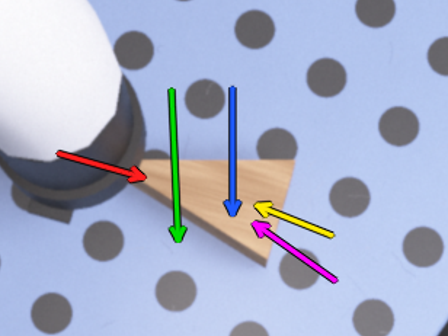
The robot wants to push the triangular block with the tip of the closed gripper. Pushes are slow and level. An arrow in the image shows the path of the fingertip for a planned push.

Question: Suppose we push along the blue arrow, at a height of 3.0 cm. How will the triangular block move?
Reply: It slides, and turns clockwise by about 25° (seen from above).
